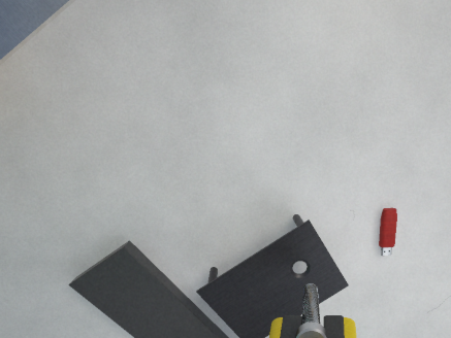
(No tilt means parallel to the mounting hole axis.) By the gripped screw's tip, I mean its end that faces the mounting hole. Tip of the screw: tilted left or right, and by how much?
Right by 8°
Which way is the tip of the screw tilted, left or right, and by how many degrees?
Right, 8 degrees
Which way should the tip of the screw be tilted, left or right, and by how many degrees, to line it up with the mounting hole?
Left, 8 degrees
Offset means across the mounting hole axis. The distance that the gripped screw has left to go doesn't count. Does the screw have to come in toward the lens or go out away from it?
in
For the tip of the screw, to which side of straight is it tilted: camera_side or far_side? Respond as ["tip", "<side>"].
["tip", "far_side"]
